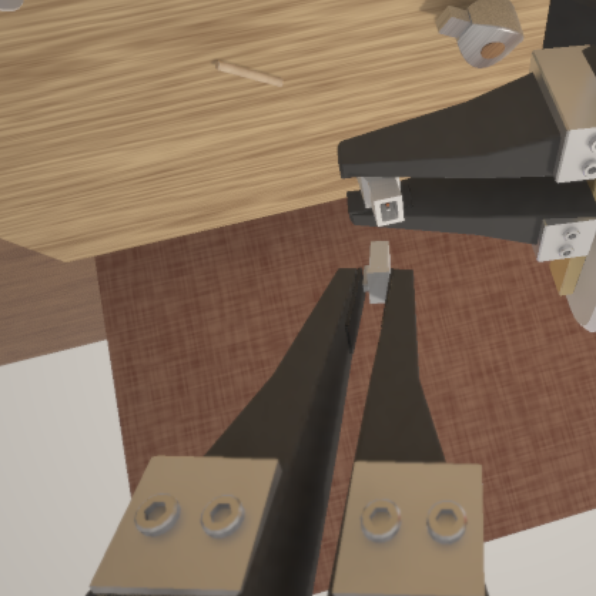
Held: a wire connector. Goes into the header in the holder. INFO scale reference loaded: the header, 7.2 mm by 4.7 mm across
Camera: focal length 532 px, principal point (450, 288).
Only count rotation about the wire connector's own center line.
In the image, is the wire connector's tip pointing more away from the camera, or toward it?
away
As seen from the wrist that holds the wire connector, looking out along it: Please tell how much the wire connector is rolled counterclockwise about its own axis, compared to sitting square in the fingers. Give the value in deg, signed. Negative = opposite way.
1
